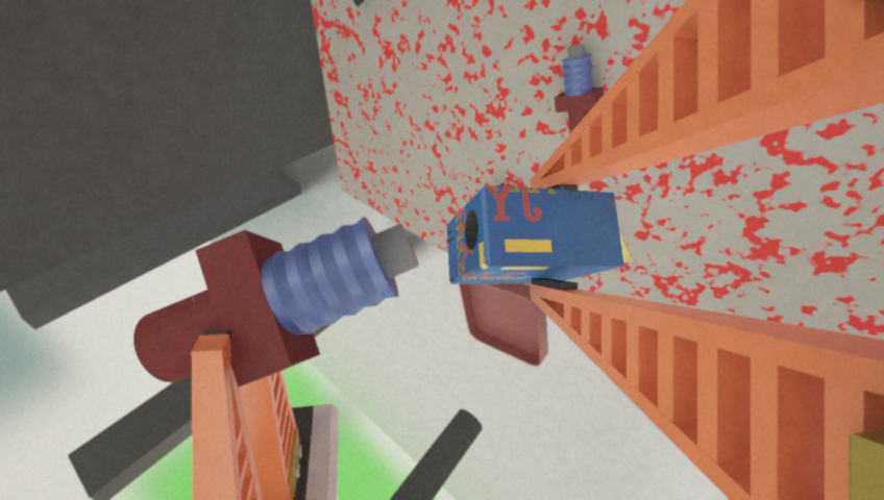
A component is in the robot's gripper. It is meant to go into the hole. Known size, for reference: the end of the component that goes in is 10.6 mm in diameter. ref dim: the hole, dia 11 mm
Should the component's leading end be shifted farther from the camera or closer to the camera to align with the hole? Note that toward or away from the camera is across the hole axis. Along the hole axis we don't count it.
Farther
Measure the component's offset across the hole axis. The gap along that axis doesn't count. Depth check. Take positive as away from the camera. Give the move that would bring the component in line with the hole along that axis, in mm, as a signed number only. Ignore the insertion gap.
+12.7
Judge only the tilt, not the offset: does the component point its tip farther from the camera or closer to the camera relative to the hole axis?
Closer
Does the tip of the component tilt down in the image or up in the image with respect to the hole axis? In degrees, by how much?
Up, 24°
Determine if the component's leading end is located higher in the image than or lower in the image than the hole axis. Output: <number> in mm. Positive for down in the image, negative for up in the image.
3.9
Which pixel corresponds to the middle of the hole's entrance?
(471, 229)
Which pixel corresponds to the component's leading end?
(410, 244)
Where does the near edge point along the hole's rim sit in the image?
(478, 229)
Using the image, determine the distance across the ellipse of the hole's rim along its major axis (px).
41 px
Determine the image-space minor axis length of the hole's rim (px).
13 px
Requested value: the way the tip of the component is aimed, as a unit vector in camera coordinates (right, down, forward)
[0.92, -0.38, 0.03]
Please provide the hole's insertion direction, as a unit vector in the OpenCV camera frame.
[0.97, 0.01, 0.25]
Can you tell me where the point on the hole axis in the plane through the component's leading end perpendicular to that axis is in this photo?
(402, 228)
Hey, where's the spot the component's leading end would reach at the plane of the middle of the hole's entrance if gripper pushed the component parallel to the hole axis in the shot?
(488, 245)
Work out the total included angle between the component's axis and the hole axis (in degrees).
27°
